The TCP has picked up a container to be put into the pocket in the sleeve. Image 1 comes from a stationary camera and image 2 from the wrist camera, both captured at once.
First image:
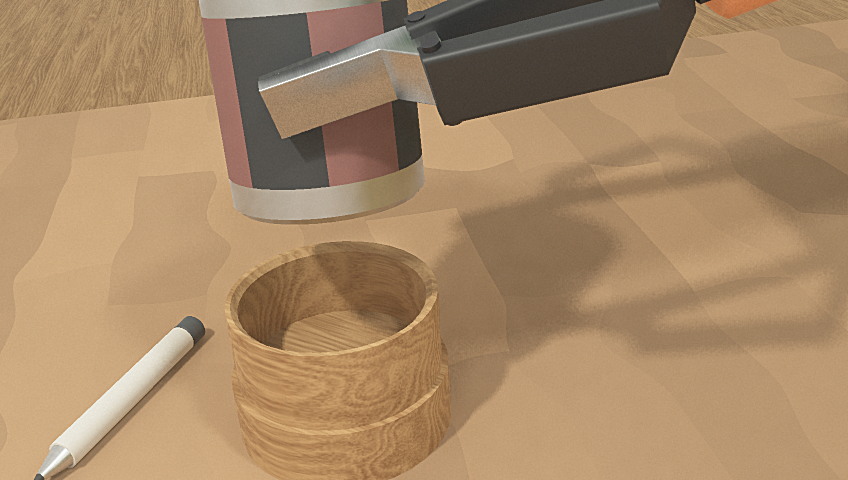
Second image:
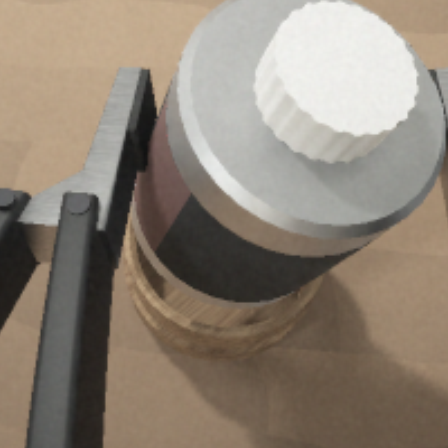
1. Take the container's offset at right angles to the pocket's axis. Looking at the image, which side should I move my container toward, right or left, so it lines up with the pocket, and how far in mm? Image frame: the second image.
Right, 0.9 mm
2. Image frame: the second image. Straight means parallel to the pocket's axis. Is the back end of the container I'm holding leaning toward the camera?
No.
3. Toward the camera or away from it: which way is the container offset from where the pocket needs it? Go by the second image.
Toward
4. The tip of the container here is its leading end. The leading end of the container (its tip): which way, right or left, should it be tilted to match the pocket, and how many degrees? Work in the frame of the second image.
Right, 10°
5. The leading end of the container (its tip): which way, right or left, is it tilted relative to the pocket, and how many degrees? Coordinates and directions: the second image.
Left, 10°
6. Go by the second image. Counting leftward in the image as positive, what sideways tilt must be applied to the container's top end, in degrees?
10°
